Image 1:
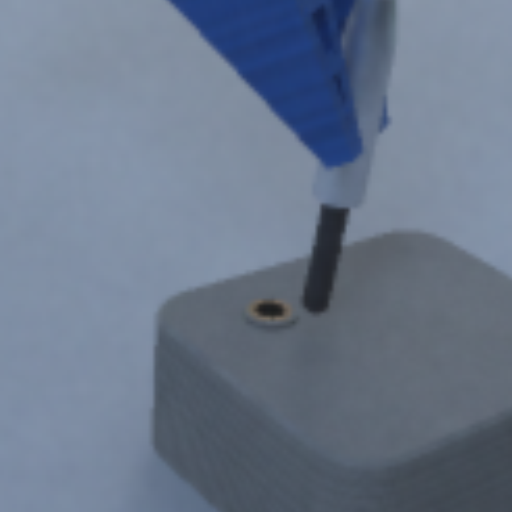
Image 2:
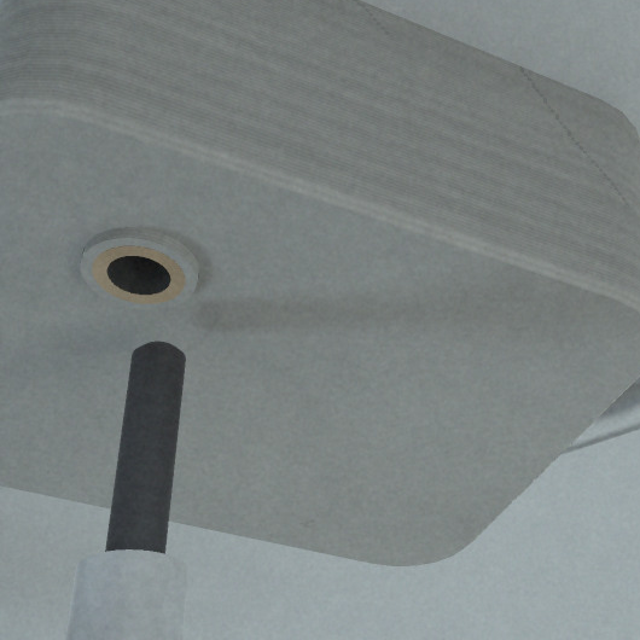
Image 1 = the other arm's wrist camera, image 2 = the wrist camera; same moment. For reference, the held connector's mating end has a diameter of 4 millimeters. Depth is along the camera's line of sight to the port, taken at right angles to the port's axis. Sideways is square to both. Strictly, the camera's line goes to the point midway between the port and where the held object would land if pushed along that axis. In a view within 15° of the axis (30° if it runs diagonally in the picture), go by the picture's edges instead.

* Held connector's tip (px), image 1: (313, 308)
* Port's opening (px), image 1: (270, 310)
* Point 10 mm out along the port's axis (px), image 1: (274, 249)
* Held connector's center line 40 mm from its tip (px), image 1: (367, 47)
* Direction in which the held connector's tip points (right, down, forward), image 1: [-0.11, 0.87, 0.48]
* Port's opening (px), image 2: (139, 275)
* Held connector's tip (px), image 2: (159, 350)
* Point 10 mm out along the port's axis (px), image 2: (112, 384)
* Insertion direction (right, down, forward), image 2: [-0.05, -0.76, 0.65]
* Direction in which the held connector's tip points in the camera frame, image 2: [-0.09, -0.82, 0.57]
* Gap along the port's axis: 2.0 mm
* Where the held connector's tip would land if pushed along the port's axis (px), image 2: (164, 330)
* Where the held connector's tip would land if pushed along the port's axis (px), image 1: (312, 320)
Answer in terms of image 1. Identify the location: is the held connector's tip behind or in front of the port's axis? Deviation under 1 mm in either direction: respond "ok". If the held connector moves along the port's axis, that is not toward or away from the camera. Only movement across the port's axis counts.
In front
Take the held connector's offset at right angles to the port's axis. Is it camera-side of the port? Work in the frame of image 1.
Yes.
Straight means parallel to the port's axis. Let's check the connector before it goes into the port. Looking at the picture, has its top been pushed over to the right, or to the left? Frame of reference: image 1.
Right
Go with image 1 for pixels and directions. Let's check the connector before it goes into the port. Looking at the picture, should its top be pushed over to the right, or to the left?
Left
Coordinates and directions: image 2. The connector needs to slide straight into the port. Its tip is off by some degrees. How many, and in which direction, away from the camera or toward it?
4.1 degrees, toward the camera.
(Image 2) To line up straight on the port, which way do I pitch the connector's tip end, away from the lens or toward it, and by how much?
Away from the lens, 4.1°
